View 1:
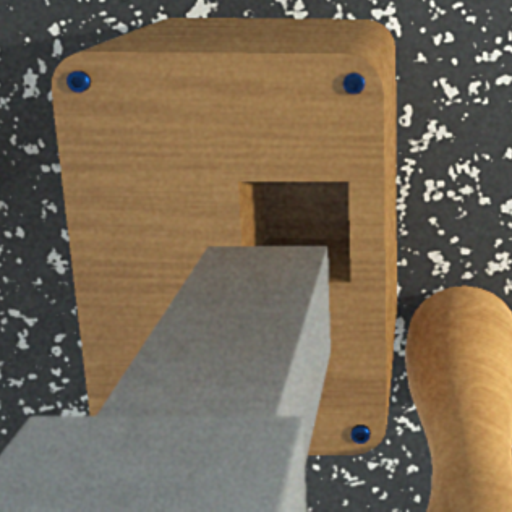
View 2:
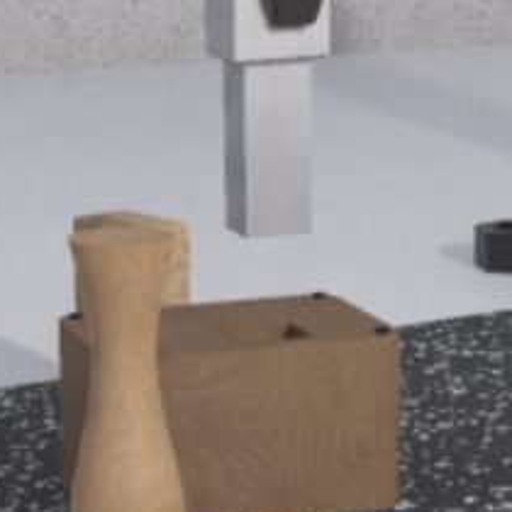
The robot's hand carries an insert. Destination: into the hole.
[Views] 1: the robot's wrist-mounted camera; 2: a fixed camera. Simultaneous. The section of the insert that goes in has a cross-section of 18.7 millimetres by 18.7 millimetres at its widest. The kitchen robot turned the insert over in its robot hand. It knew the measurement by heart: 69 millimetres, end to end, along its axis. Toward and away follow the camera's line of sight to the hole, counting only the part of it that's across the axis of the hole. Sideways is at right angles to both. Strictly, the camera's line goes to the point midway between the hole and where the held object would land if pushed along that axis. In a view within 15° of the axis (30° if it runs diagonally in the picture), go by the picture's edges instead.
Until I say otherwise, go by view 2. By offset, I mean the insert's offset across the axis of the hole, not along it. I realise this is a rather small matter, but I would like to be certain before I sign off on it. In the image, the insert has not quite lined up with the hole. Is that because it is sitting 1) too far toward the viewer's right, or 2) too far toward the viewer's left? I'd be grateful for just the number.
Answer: 1

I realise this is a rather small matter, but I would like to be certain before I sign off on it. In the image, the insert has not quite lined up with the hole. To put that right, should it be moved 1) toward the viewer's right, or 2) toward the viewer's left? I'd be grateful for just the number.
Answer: 2

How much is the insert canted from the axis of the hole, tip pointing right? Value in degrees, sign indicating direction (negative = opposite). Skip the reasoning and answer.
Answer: 0

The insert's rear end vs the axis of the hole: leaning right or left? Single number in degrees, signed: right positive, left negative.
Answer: 0

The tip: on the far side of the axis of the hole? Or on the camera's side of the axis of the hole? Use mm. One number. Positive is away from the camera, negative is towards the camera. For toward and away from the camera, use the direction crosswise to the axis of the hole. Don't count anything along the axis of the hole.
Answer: -0.6

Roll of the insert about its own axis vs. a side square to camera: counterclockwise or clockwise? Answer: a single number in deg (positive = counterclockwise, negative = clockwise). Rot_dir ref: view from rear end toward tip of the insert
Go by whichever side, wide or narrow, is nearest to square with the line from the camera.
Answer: 19

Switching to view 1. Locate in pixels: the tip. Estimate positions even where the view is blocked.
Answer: [270, 299]

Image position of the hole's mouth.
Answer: [295, 232]

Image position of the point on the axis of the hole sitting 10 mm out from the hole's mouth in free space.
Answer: [286, 254]

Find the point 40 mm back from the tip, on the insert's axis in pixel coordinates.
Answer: [201, 470]

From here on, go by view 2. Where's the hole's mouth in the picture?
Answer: [265, 332]

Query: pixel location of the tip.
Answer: [268, 230]

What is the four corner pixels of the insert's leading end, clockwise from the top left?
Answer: [225, 227], [288, 222], [311, 233], [246, 239]

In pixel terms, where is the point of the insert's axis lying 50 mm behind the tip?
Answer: [266, 47]

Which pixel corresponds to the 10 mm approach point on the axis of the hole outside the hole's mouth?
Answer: [265, 297]

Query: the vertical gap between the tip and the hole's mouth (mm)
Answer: 28.9 mm

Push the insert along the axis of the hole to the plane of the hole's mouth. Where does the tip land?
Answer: [268, 332]

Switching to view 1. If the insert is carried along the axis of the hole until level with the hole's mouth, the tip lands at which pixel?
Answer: [299, 230]
